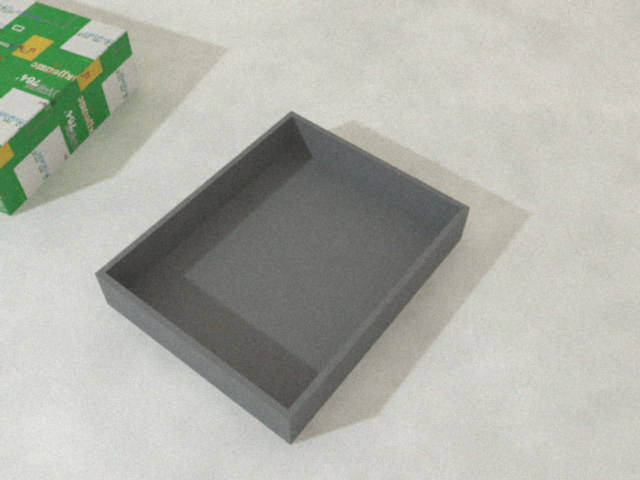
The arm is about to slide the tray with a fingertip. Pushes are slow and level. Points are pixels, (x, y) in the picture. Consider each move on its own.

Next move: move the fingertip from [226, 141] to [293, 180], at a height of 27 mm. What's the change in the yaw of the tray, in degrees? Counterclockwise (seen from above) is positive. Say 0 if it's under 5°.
-14

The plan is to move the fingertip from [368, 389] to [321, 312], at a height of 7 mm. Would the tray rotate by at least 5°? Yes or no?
No

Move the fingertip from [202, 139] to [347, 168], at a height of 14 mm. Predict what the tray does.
It slides, and turns clockwise by about 30° (seen from above).
